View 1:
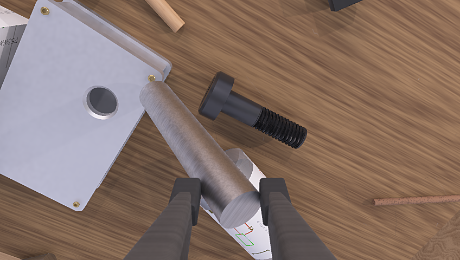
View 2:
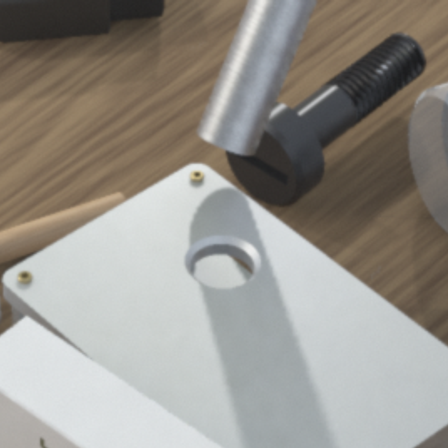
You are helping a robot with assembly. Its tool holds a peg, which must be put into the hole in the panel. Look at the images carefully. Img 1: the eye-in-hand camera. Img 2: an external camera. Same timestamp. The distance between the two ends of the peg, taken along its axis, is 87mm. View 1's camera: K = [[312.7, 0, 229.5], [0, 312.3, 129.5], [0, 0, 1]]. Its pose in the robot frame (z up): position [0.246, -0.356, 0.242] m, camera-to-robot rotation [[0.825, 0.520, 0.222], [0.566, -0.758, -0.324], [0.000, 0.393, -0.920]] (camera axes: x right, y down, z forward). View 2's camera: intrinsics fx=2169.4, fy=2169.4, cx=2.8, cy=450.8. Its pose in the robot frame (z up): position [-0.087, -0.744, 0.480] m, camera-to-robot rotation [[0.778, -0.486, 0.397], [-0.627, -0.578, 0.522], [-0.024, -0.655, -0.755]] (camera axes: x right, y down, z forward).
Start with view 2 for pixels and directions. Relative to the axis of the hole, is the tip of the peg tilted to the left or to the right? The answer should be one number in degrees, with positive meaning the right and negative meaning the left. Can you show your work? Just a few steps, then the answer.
Tip at [225, 142]
30 mm back along its center line: [266, 41]
If it were straight, that would be at [231, 57]
The difference has a component of 34.2 px to the right
At about 3.73 px/mm, that's 34.2 / 3.73 = 9.2 mm
Its rear end leans asin(9.2 / 30) = 18° that way, so its tip points to the left
Answer: -18

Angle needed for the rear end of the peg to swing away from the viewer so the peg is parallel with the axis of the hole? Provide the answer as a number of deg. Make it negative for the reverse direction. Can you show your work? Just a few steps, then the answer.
If it were straight, the peg would be seen about 49° from end-on
It's seen about 78° from end-on
Its rear end leans 78 - 49 = 29° away from the viewer, so its tip points toward the viewer
Answer: -29

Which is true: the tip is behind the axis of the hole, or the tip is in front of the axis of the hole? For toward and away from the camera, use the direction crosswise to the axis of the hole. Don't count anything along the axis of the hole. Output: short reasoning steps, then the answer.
View 2: tip at [225, 142], hole at [222, 261]
View 1: tip at [155, 95], hole at [100, 102]
Let g be the gap along the axis, d the offset away from view 2's camera, and s the offset to the right in view 2
s ≈ -1.5 mm
In view 2 it looks 32.9 mm out along the axis: 0.72 g + 0.69 d = 32.9
In view 1 it looks -23.3 mm out along the axis: 0.48 g - 0.78 d + 0.4 s = -23.3
Solving: g = 11.2 mm, d = 36.0 mm
Answer: behind
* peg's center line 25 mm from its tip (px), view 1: [173, 119]
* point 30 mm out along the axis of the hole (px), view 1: [77, 121]
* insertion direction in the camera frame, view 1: [0.00, -0.39, 0.92]
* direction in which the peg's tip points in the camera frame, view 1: [-0.50, -0.53, 0.68]
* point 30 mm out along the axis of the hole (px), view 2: [228, 178]
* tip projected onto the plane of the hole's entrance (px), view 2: [223, 173]
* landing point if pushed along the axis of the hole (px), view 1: [159, 89]
